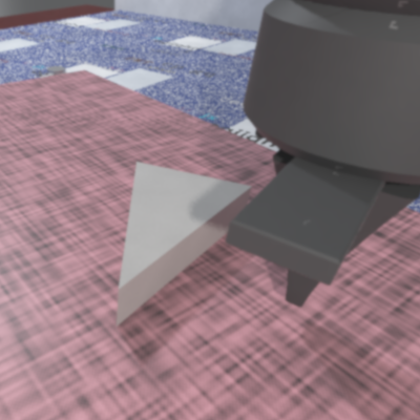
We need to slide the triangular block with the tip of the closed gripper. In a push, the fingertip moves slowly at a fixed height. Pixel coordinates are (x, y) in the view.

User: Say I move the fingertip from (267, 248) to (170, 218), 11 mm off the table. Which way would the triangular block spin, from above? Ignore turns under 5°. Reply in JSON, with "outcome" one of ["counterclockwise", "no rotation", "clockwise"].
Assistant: {"outcome": "no rotation"}

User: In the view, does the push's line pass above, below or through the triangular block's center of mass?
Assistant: Through it

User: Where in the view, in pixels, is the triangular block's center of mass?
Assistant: (170, 220)

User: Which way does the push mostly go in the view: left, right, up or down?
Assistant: left
